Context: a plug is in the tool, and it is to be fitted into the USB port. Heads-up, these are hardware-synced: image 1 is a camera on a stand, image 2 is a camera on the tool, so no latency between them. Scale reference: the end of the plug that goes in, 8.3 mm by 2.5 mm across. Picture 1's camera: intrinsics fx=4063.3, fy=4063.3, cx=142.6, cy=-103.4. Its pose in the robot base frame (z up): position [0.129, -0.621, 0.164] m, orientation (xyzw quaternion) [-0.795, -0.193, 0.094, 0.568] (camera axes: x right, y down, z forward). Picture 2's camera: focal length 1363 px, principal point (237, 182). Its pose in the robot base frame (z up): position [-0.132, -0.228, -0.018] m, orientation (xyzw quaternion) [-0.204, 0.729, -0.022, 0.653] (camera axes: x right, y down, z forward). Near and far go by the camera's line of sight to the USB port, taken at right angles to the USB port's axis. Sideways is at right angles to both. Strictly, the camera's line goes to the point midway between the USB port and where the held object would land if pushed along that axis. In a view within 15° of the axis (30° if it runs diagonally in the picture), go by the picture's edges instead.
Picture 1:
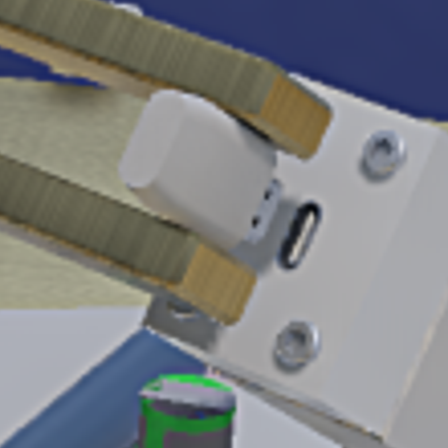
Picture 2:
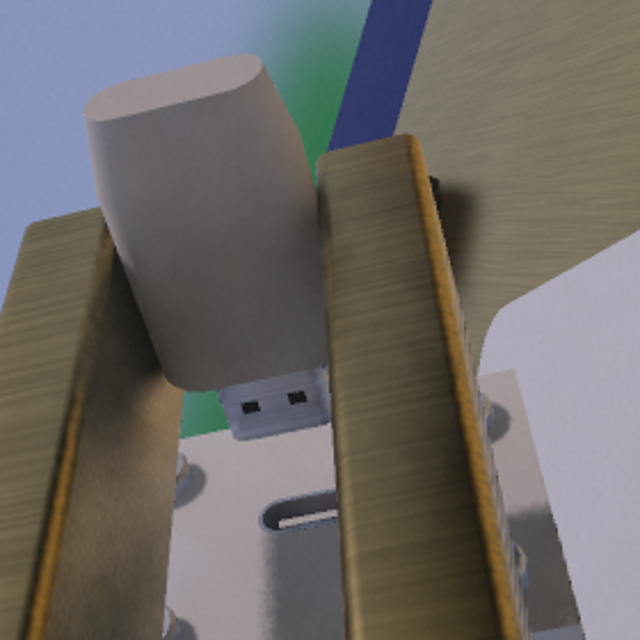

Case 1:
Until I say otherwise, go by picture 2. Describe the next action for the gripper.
It's lined up and straight, so slide it straight in.
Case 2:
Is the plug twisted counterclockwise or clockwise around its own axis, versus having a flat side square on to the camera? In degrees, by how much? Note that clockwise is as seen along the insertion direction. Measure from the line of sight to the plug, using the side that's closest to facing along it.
11° clockwise
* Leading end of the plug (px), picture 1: (266, 212)
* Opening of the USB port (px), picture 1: (299, 236)
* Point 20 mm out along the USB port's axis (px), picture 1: (227, 188)
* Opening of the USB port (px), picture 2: (316, 509)
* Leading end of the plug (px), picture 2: (284, 425)
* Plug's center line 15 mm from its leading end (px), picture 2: (232, 267)
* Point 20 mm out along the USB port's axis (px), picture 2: (249, 311)
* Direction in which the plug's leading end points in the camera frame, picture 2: [0.27, 0.84, 0.47]
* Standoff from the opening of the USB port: 9.2 mm
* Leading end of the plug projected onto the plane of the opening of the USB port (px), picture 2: (314, 511)
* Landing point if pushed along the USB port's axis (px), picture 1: (298, 234)
